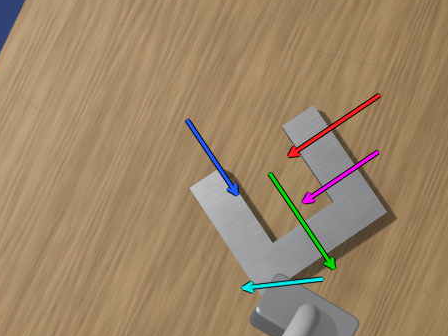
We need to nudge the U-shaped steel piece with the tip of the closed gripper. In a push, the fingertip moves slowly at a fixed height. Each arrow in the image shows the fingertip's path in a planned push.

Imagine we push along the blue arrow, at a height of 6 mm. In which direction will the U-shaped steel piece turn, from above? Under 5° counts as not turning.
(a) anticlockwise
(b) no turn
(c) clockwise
a
